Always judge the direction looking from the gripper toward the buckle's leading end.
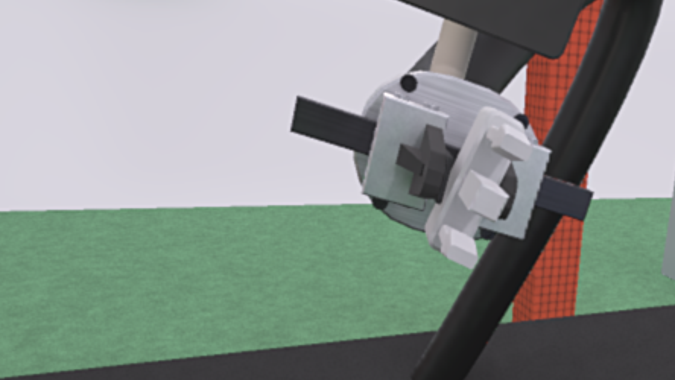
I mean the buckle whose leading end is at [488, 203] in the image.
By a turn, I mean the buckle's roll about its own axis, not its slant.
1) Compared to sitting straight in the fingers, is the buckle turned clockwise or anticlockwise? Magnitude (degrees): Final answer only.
anticlockwise, 10.1°
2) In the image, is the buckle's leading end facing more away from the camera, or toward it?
toward
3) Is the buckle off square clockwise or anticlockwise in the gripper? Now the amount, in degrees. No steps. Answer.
anticlockwise, 10.1°
